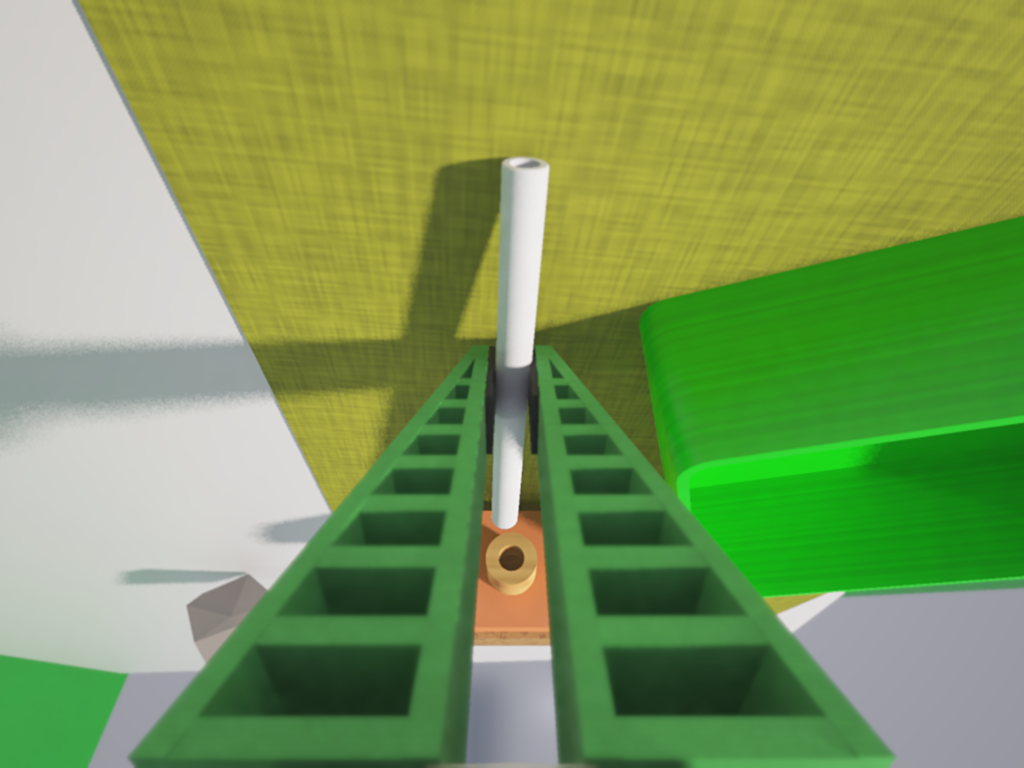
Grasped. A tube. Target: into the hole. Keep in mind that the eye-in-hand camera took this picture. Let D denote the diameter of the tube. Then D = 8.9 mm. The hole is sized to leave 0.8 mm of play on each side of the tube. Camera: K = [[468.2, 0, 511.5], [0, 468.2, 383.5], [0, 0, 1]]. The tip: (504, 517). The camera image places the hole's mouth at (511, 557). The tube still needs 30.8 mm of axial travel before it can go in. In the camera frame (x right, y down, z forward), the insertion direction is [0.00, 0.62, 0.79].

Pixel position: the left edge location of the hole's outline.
(498, 558)
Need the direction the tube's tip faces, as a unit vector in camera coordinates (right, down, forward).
[-0.04, 0.76, 0.65]
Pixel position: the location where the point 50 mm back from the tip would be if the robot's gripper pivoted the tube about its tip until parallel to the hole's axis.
(502, 443)
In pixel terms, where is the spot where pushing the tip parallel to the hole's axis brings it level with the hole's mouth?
(505, 547)
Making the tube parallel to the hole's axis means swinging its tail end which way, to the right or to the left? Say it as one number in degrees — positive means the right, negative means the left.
-2.8
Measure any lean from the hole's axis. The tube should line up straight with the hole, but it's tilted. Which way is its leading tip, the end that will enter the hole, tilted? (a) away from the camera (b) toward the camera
b
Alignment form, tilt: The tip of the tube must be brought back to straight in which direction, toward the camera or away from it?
The tip must be brought back 11.2° away from the camera.
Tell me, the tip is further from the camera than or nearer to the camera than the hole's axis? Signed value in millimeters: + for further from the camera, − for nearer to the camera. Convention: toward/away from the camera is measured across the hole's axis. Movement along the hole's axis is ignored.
+4.0
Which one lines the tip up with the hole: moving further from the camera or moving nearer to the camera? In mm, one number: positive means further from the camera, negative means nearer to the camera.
-4.0
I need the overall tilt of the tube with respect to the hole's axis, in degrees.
11.5°
